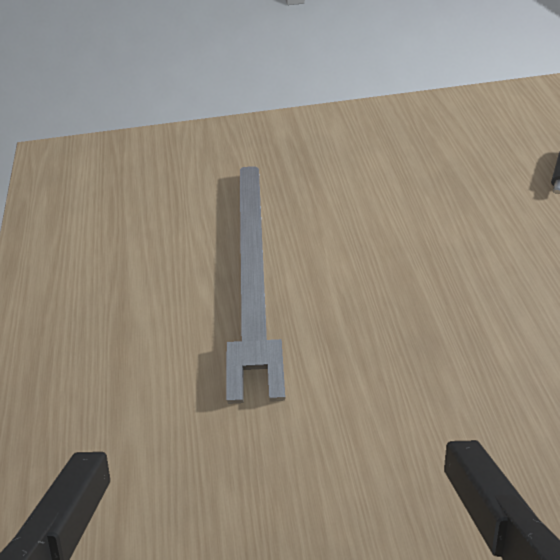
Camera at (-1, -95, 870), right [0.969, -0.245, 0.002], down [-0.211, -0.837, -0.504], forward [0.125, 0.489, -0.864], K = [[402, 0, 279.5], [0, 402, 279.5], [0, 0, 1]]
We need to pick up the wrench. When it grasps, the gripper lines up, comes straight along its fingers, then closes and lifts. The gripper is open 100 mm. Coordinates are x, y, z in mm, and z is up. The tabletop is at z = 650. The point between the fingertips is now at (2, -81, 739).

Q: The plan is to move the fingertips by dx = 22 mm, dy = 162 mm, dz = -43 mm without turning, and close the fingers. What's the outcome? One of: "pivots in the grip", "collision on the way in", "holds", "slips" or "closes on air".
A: closes on air

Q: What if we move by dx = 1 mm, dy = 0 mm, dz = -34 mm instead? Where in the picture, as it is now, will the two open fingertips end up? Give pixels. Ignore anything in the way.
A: (145, 475) and (414, 467)

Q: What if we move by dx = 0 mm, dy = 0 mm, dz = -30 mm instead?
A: (140, 475) and (414, 467)
